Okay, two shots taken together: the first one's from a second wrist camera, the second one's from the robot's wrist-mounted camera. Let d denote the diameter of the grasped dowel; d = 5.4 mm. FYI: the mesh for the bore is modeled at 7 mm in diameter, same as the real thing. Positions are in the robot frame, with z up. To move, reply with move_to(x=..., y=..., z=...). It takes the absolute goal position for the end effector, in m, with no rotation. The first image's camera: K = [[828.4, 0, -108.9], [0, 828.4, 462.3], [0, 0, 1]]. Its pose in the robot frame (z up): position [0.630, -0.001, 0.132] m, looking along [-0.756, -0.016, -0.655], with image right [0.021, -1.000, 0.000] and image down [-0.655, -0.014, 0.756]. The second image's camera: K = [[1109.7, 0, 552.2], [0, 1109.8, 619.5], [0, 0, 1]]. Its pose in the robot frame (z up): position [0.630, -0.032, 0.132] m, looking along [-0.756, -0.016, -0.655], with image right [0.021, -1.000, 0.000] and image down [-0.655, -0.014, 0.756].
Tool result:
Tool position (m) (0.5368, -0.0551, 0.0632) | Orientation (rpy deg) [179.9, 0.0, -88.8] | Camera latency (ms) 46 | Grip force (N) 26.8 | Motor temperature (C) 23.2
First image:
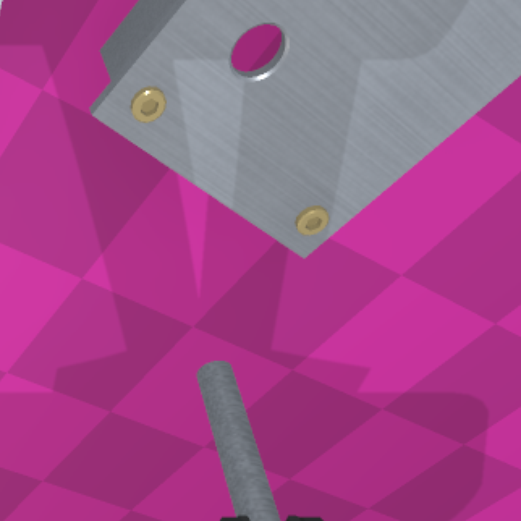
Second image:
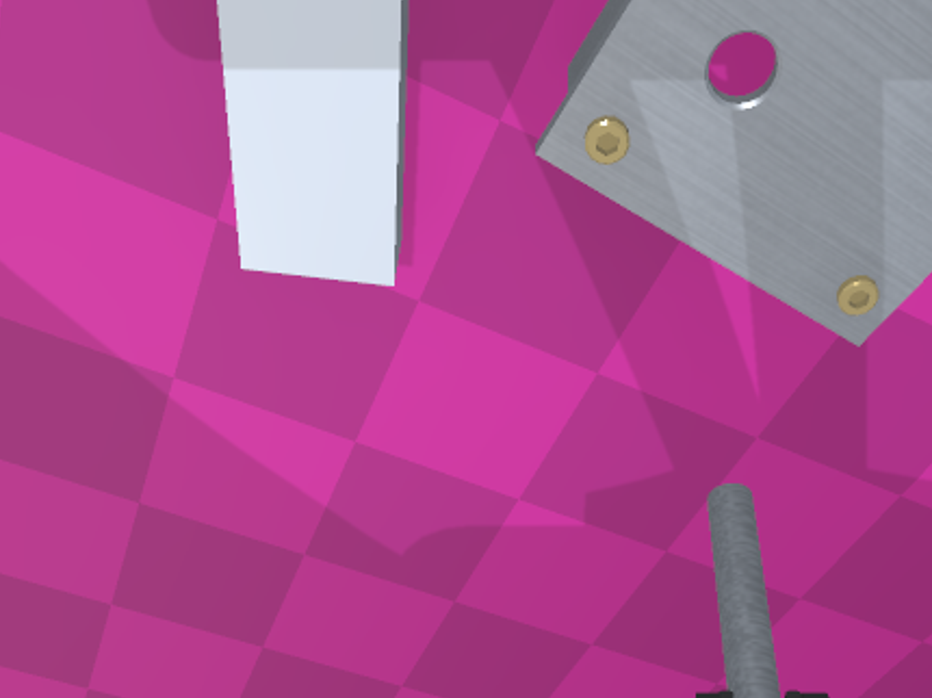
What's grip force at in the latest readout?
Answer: 26.8 N
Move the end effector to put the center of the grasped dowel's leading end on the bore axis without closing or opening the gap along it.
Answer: move_to(x=0.5792, y=-0.0523, z=0.0632)
